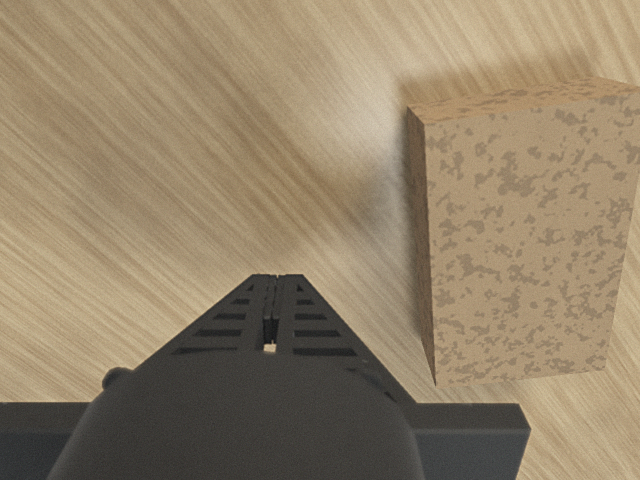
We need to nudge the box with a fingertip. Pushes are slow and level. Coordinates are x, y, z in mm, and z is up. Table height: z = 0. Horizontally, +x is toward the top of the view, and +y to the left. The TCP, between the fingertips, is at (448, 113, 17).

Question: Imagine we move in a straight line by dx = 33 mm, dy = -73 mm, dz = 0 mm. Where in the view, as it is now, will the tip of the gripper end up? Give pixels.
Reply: (578, 170)

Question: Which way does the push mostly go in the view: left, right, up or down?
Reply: right

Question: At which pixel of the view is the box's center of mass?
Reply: (510, 244)

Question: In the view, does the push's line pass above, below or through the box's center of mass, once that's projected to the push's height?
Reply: Above it

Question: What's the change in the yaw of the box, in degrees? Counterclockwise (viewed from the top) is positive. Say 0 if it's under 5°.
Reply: -46

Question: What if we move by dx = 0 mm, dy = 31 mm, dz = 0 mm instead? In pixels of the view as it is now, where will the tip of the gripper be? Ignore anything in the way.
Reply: (162, 287)

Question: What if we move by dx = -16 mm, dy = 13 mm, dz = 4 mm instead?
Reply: (233, 343)
